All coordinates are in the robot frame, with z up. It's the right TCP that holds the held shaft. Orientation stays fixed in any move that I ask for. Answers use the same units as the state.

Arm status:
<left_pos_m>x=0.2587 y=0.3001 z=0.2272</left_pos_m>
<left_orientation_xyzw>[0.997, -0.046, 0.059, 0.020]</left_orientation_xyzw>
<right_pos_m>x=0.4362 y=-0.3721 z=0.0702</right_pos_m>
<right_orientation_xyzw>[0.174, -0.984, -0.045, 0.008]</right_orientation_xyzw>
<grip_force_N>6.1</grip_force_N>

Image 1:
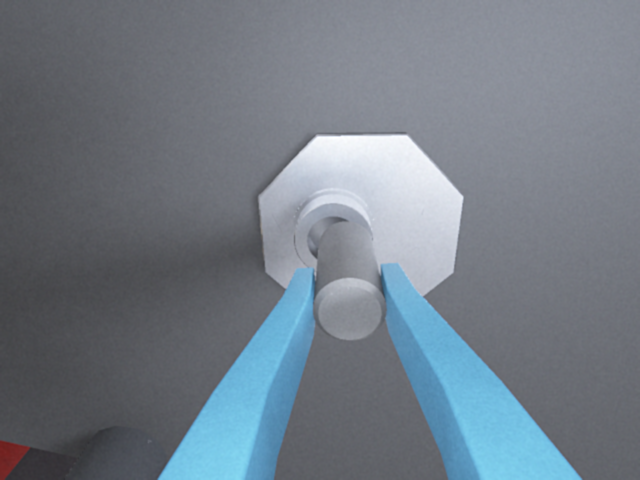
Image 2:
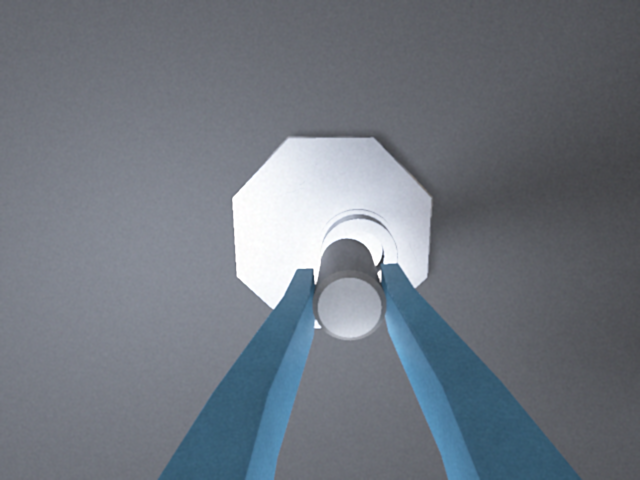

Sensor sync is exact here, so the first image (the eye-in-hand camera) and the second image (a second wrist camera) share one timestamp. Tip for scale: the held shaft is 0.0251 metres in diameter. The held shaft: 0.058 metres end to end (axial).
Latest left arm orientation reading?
[0.997, -0.046, 0.059, 0.020]

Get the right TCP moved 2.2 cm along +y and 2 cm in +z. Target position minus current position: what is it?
x=0.0000 y=0.0220 z=0.0200
